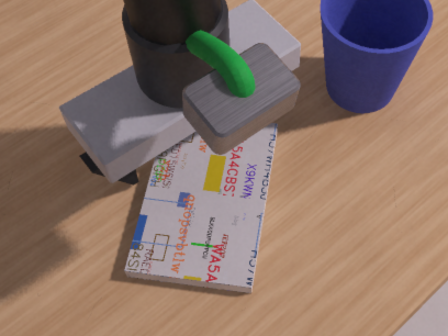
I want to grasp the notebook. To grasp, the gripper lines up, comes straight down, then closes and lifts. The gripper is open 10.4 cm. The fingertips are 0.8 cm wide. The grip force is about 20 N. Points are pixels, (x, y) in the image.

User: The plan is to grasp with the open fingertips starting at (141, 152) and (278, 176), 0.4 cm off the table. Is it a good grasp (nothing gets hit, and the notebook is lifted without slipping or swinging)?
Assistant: Yes.
